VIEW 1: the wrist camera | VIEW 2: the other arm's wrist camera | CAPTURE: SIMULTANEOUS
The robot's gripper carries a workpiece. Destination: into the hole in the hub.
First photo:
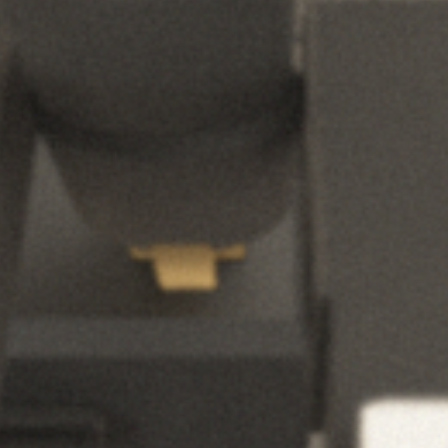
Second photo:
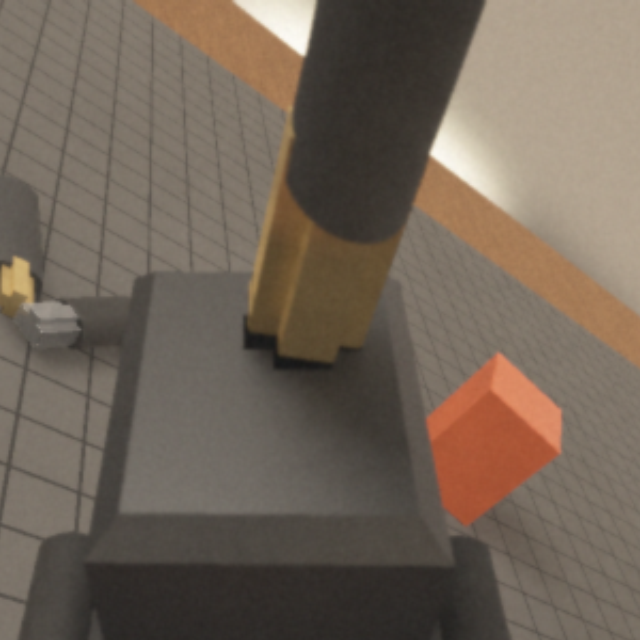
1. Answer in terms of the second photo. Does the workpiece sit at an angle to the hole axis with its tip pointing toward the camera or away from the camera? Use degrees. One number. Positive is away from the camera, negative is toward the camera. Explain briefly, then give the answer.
If it were straight, the workpiece would be seen about 54° from end-on
It's seen about 54° from end-on
Its tail end leans 54 - 54 = 0°
Answer: 0
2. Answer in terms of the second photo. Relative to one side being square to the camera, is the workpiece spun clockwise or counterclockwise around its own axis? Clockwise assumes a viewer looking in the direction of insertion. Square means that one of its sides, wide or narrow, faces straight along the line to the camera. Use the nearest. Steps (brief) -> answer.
Across its tip, its midline runs from [249, 314] to [356, 331]
Square to the camera, that would run from [251, 308] to [355, 338]
So it's rolled about 12° counterclockwise
Answer: Counterclockwise
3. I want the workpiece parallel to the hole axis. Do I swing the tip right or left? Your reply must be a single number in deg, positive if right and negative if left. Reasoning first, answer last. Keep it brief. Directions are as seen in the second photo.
Tip at [303, 323]
20 mm back along its center line: [373, 79]
If it were straight, that would be at [319, 71]
The difference has a component of 54.6 px right
At about 15.26 px/mm, that's 54.6 / 15.26 = 3.6 mm
Its tail end leans asin(3.6 / 20) = 10° that way, so its tip points left
Answer: 10
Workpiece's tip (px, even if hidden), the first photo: [190, 233]
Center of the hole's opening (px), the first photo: [190, 236]
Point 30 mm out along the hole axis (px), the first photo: [180, 67]
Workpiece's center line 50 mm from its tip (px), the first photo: [152, 32]
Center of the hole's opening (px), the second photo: [301, 332]
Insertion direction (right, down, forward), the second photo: [-0.01, 0.65, 0.76]
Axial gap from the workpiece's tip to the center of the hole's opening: 1.0 mm
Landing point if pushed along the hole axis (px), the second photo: [302, 332]
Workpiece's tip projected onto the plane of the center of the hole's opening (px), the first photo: [190, 237]
